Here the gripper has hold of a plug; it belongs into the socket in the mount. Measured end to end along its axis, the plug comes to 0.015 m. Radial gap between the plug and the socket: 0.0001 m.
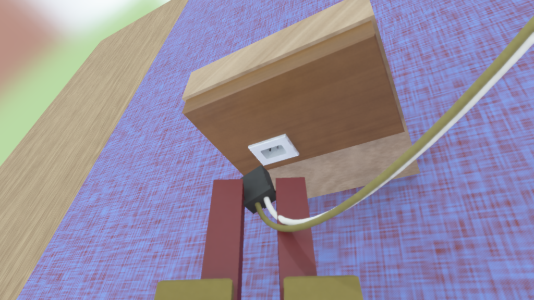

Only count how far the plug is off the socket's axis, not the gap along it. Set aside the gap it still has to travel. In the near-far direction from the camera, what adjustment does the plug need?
Move it farther from the camera.

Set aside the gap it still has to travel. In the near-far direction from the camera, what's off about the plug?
It's too near the camera.

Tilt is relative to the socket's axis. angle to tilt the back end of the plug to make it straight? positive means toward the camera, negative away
-12°

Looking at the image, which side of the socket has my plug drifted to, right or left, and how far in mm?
Left, 7.8 mm

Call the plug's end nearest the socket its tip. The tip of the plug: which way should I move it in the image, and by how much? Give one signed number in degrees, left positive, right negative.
-16°

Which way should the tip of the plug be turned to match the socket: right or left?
Right

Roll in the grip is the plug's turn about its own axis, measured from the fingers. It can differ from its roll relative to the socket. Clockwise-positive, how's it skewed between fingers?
-31°

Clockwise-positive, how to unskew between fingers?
+31°
